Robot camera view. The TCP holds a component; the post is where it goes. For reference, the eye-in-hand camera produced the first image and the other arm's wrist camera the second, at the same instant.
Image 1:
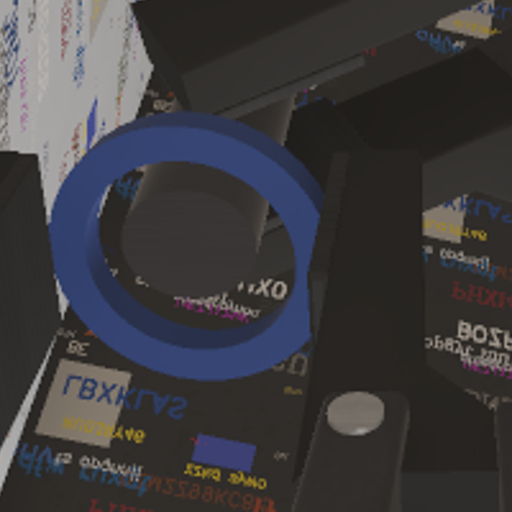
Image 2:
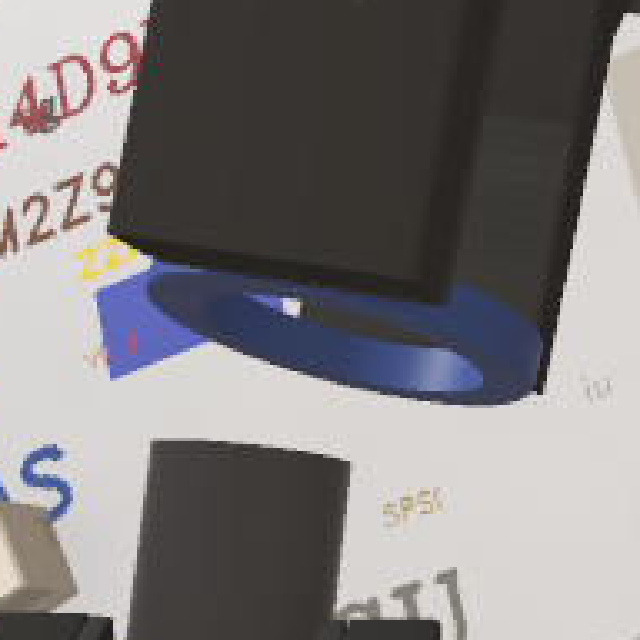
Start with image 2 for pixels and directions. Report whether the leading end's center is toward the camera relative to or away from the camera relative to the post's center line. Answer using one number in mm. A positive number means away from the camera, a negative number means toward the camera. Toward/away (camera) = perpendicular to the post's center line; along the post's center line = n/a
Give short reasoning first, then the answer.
Image 2: leading end at (340,345), post at (252,453)
Image 1: leading end at (200,239), post at (189,245)
Let g be the gap along the axis, d the offset away from image 2's camera, and s the offset to the right in image 2
s ≈ 6.4 mm
In image 2 it looks 10.1 mm out along the axis: 1.0 g - 0.08 d = 10.1
In image 1 it looks 1.1 mm across the axis (right is positive): -0.79 d - 0.62 s = 1.1
Solving: g = 9.6 mm, d = -6.4 mm
Answer: -6.4

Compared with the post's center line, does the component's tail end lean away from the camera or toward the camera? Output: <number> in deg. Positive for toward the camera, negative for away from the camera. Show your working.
Leading end at (340,345)
10 mm back along its center line: (369,238)
If it were straight, that would be at (353,233)
The difference has a component of 1.6 px away from the camera
At about 2.45 px/mm, that's 1.6 / 2.45 = 0.7 mm
Its tail end leans asin(0.7 / 10) = 4° that way, so its leading end points toward the camera
Answer: -4

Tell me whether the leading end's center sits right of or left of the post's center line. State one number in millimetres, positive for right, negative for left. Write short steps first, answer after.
Leading end at (340,345), post at (252,453)
Gap along the axis ≈ 9.6 mm
Pushed straight on, it lands at (328,455)
Its miss has a component of 75.1 px right
Scale that way ≈ 11.76 px/mm
Offset = 75.1 / 11.76 = 6.4 mm
Answer: 6.4

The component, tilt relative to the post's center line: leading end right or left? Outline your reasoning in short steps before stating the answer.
Leading end at (340,345)
10 mm back along its center line: (369,238)
If it were straight, that would be at (353,233)
The difference has a component of 16.7 px right
At about 11.67 px/mm, that's 16.7 / 11.67 = 1.4 mm
Its tail end leans asin(1.4 / 10) = 8° that way, so its leading end points left
Answer: Left
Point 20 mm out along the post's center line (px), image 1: (155,352)
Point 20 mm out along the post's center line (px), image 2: (279,233)
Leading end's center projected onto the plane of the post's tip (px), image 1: (215,193)
